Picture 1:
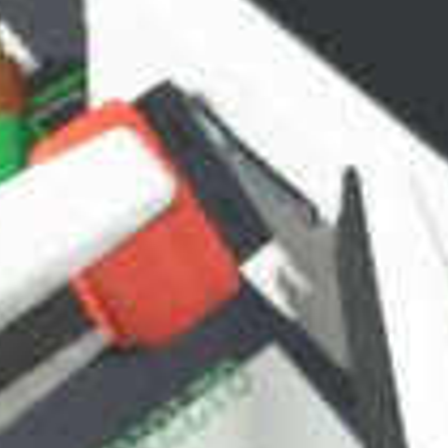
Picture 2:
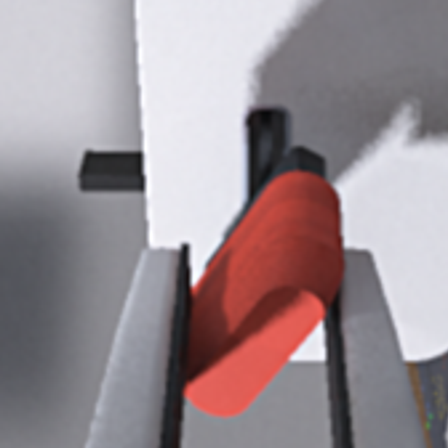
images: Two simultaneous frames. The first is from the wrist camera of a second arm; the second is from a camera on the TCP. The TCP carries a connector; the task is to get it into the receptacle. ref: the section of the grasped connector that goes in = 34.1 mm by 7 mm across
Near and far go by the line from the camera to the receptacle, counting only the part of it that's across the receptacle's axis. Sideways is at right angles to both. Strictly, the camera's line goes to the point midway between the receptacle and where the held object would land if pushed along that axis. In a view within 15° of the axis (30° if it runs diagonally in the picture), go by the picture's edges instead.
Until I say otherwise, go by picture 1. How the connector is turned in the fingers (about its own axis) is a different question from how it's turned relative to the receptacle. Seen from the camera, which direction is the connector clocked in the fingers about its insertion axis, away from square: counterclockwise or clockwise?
clockwise
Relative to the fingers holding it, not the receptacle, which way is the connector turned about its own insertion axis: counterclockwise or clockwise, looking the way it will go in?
Clockwise
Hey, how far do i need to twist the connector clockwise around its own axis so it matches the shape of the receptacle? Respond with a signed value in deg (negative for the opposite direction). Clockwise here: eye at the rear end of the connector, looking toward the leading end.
-30
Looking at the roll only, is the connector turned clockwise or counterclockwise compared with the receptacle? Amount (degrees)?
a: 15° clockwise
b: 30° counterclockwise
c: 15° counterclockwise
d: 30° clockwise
d
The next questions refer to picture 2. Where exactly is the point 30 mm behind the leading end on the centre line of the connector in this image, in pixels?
(254, 341)
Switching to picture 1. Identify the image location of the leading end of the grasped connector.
(215, 159)
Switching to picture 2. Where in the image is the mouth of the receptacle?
(265, 189)
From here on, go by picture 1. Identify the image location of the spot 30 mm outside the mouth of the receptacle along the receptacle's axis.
(120, 258)
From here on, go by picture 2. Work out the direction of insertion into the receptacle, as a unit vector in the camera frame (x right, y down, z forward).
[0.01, -0.42, 0.91]
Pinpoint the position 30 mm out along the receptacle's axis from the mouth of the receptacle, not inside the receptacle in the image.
(267, 301)
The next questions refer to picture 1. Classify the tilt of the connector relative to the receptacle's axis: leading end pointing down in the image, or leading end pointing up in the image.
Down
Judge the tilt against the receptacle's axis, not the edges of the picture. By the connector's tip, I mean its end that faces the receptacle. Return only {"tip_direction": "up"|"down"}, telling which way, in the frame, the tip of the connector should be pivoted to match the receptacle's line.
{"tip_direction": "up"}
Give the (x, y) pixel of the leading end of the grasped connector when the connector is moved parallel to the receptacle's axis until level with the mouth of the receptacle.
(235, 144)
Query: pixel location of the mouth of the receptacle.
(244, 154)
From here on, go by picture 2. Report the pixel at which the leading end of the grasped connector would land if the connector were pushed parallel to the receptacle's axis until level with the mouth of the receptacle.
(262, 200)
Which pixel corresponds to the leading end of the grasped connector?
(263, 215)
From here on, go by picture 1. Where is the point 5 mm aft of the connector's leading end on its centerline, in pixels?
(195, 175)
